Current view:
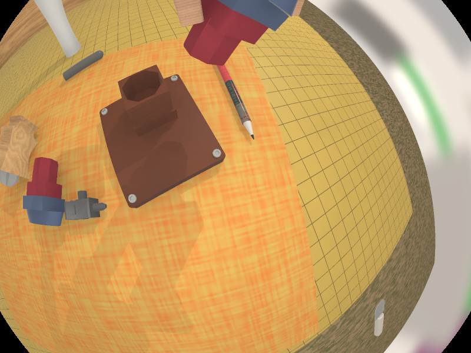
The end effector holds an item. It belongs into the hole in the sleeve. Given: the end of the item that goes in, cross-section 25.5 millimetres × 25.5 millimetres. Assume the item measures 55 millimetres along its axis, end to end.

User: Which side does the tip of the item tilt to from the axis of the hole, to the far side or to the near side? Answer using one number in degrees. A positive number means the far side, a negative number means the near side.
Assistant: -6.7
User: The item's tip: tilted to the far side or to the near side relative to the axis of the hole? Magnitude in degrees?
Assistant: 6.7° to the near side
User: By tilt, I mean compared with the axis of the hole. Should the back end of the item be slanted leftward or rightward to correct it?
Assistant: It should be slanted leftward.
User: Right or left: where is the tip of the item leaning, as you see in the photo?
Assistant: left
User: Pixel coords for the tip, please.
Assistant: [205, 53]
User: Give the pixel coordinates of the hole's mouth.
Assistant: [141, 84]
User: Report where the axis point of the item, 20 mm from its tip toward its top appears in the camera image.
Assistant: [223, 24]
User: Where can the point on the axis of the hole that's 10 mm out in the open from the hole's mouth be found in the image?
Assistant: [137, 74]
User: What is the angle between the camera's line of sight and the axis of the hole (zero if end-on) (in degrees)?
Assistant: 46.4
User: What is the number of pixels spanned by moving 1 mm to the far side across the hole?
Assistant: 1.1
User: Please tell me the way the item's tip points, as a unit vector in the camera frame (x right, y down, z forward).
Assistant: [-0.53, 0.38, 0.76]
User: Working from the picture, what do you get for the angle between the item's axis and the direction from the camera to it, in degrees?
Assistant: 67.0
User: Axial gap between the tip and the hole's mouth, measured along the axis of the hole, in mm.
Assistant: 19 mm
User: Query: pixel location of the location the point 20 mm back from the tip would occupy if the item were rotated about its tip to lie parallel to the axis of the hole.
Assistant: [209, 23]
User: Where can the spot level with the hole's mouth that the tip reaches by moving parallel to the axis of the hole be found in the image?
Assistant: [203, 75]
